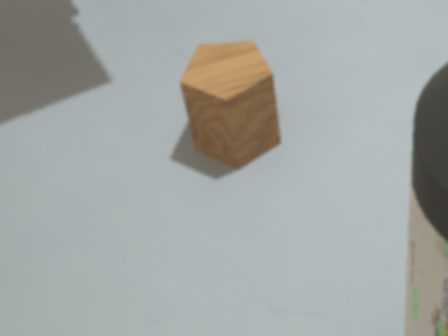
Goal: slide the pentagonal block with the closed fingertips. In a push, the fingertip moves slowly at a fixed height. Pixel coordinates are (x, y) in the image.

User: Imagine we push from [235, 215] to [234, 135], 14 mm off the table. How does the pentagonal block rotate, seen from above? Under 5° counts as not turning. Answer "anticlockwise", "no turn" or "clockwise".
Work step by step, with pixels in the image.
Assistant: In the image, it goes mostly up.
The center of mass is at [232, 103]. Projected to the push's height, it's at [234, 114].
The push's line passes through the center of mass.
Pushing up, through the center of mass, slides it with almost no turn.
Answer: no turn
